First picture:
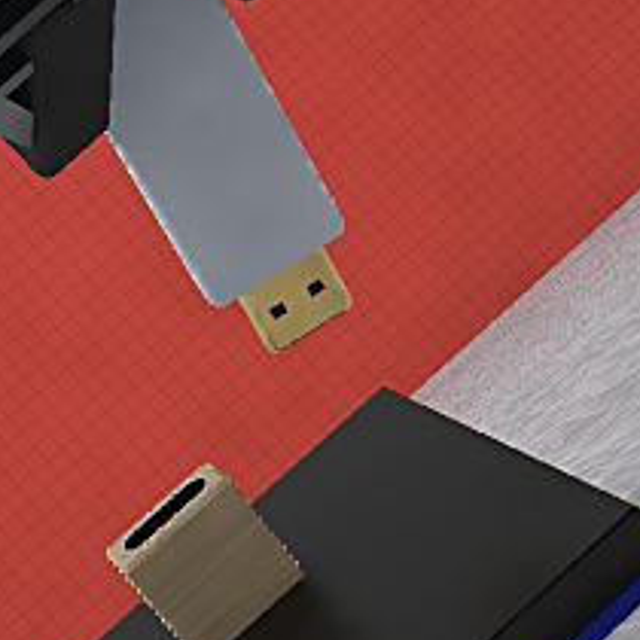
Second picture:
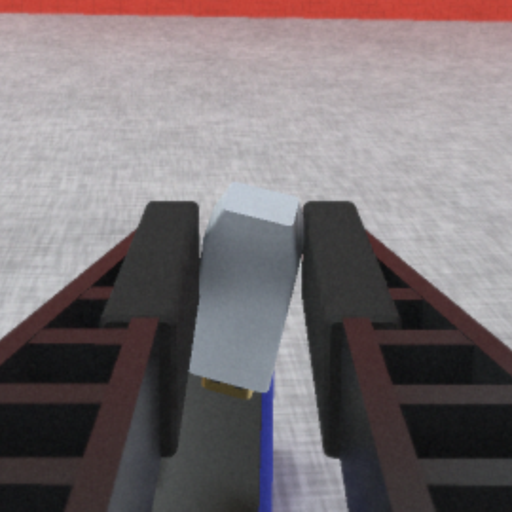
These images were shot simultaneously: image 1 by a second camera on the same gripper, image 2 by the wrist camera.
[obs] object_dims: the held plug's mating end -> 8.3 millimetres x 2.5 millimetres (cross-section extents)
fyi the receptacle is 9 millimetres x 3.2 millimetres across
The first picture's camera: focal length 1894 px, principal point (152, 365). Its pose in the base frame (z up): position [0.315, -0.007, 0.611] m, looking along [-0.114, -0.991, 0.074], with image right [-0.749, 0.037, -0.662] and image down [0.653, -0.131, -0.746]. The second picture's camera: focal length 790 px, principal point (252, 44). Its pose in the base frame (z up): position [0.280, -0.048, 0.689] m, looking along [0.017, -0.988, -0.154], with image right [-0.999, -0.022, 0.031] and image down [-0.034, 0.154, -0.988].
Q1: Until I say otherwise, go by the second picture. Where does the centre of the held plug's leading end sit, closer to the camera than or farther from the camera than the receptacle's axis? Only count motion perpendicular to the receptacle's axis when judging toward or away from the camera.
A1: closer
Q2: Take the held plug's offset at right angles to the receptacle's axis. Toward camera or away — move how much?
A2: 6 mm away from the camera.
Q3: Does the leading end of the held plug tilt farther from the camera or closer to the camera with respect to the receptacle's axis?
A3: farther
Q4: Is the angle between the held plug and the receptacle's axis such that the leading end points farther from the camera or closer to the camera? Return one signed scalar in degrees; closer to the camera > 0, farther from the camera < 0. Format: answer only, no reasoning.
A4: -4
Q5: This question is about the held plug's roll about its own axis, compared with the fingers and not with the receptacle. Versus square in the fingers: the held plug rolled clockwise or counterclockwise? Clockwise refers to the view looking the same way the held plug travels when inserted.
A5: clockwise
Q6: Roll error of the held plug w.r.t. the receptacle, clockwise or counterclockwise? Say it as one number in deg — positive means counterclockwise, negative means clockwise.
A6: -10
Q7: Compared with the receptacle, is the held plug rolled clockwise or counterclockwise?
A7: clockwise
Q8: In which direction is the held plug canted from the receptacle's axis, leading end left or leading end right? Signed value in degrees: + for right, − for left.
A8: -5
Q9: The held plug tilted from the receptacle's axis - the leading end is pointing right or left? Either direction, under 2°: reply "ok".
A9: left
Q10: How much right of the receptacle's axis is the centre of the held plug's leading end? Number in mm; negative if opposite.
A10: 19
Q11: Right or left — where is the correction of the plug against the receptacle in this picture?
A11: Left
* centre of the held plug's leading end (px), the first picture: (311, 326)
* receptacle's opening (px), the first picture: (165, 514)
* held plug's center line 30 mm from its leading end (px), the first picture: (135, 22)
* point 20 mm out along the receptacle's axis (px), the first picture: (21, 341)
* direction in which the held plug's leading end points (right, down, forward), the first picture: [0.49, 0.78, 0.38]
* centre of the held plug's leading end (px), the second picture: (226, 388)
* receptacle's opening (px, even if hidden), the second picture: (110, 388)
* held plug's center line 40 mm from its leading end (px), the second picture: (258, 221)
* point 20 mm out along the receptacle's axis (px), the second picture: (99, 310)
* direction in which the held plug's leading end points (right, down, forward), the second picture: [-0.12, 0.79, 0.59]
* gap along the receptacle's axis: 5 mm
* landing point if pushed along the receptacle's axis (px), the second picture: (226, 406)
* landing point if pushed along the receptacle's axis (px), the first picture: (344, 370)
